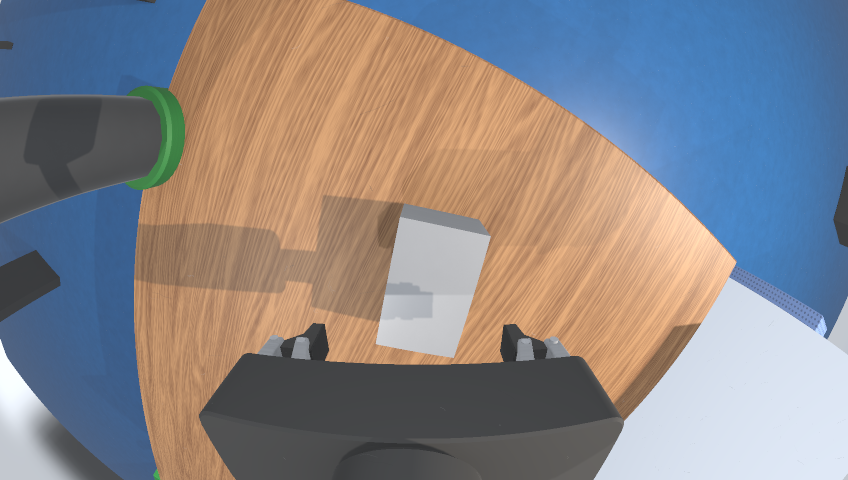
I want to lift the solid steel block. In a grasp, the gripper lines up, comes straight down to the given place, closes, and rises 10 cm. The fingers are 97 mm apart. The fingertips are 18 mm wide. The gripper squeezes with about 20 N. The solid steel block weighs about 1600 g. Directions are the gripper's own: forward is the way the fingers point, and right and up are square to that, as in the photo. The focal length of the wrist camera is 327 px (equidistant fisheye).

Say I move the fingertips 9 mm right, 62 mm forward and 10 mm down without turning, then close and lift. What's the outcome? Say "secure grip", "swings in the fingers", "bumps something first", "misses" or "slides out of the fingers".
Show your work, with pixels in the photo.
Open fingertips: (362, 303) and (495, 302)
Their height above the table: 15 mm
Way in: clear.
The fingers overlap it by 28 mm from their tips.
Width at the pads: 57 mm
Once gripped, the pads press on it about 10° from head-on.
Weight: about 1600 g
Center of mass: (428, 280), 22 mm horizontally from the middle of where it's gripped
That's more twist than the pads can resist.
Answer: swings in the fingers
